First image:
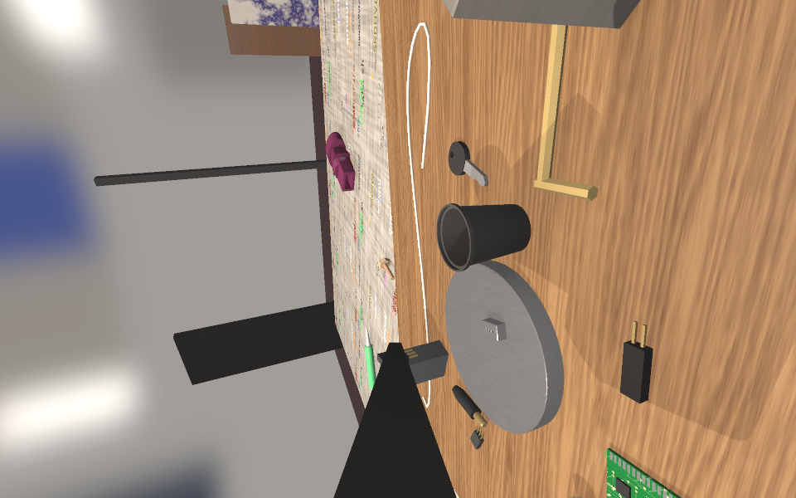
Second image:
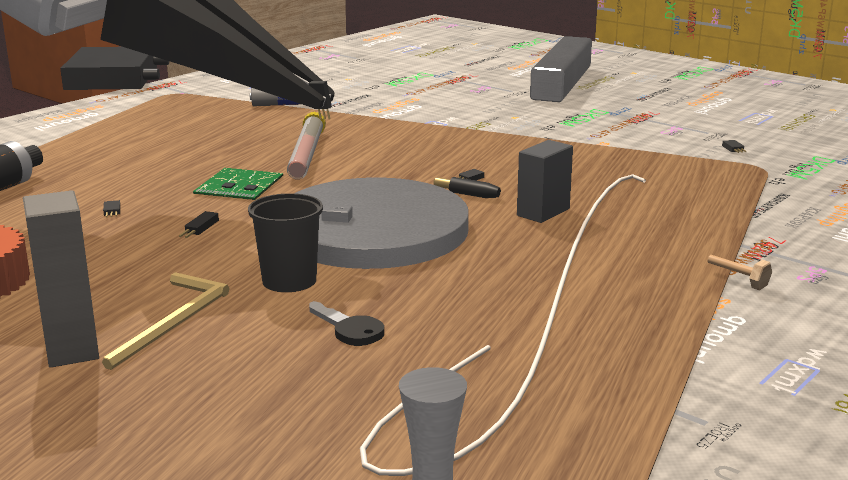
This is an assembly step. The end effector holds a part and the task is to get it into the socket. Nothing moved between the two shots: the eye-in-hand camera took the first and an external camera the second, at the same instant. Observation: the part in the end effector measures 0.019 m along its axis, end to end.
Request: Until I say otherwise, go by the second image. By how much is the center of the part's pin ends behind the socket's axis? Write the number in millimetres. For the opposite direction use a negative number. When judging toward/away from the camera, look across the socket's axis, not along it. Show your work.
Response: The second image: leading end at (325, 119), socket at (336, 207)
The first image: leading end at (414, 352), socket at (489, 330)
Let g be the gap along the axis, d the offset away from the second image's camera, and s the offset to the right in the second image
s ≈ -4.3 mm
In the second image it looks 44.0 mm out along the axis: 0.93 g + 0.36 d = 44.0
In the first image it looks 0.9 mm across the axis (down is positive): 0.99 d - 0.11 s = 0.9
Solving: g = 47.1 mm, d = 0.4 mm
=> 0.4

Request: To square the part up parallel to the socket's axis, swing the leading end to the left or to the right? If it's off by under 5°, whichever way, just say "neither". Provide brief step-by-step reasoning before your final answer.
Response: Leading end at (325, 119)
10 mm back along its center line: (321, 99)
If it were straight, that would be at (324, 99)
The difference has a component of 3.3 px to the left
At about 2.04 px/mm, that's 3.3 / 2.04 = 1.6 mm
Its tail end leans asin(1.6 / 10) = 9° that way, so its leading end points to the right
=> Left

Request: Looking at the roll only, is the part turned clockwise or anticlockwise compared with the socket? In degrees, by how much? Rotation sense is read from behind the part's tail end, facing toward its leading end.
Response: 17° clockwise

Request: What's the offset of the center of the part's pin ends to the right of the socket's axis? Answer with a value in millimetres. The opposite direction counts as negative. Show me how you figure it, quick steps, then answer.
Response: Leading end at (325, 119), socket at (336, 207)
Gap along the axis ≈ 47.1 mm
Pushed straight in, it lands at (328, 207)
Its miss has a component of 8.4 px to the left
Scale that way ≈ 1.96 px/mm
Offset = 8.4 / 1.96 = 4.3 mm
=> -4.3
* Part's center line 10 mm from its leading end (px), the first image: (397, 357)
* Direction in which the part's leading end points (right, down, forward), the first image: [0.87, -0.11, 0.47]
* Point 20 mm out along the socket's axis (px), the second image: (335, 170)
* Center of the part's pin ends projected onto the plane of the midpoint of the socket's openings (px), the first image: (493, 331)
